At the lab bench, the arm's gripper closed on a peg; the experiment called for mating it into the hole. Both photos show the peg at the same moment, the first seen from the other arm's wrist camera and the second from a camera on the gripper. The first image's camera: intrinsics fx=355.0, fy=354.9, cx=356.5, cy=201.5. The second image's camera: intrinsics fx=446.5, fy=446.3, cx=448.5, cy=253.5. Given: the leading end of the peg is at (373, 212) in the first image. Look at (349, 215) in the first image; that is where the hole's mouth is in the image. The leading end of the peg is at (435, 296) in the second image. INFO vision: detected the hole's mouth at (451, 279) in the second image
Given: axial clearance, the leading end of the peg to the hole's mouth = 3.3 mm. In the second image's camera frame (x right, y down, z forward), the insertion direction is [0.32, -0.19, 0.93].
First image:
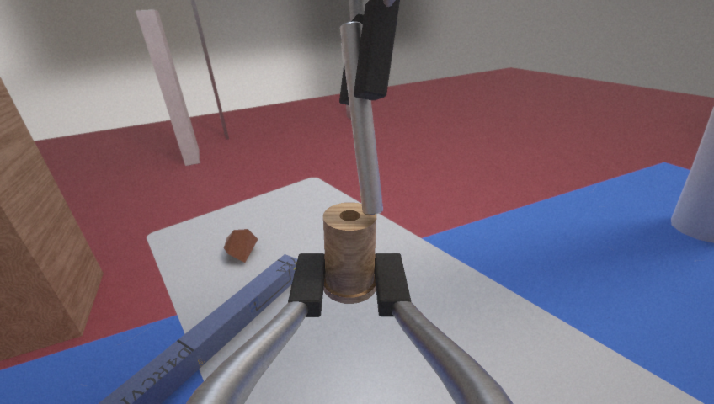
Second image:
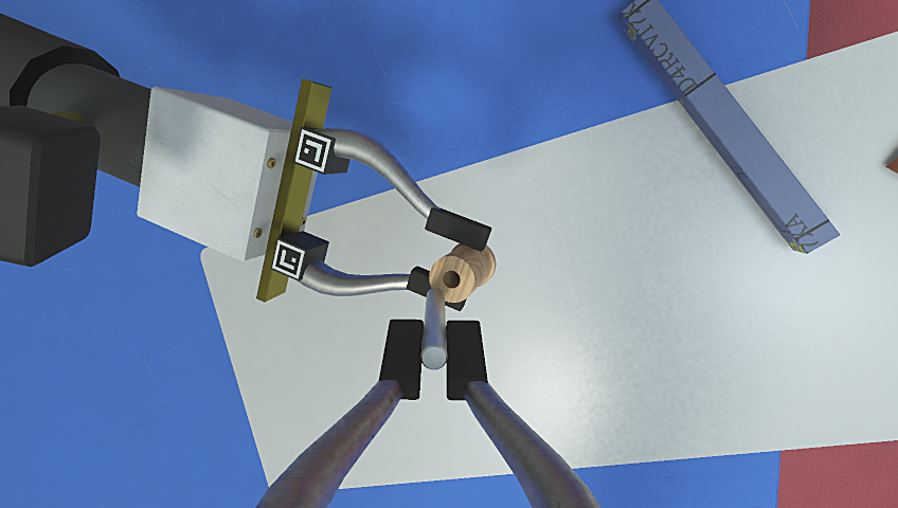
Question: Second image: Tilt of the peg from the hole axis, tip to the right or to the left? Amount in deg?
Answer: left, 20 degrees

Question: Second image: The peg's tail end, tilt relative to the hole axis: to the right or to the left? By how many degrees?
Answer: right, 20 degrees

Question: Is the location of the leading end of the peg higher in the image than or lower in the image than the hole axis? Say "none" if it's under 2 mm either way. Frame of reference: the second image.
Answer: lower
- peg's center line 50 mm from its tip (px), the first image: (355, 65)
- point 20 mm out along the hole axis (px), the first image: (349, 165)
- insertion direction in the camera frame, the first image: [-0.01, 0.87, 0.49]
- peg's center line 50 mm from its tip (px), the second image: (434, 341)
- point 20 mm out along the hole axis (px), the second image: (434, 292)
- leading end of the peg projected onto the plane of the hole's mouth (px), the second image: (438, 293)
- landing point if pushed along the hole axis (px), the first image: (372, 220)

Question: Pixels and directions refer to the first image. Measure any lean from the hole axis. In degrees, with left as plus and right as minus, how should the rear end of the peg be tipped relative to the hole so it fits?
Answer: -8°

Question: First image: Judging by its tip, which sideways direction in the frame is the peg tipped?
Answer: Right
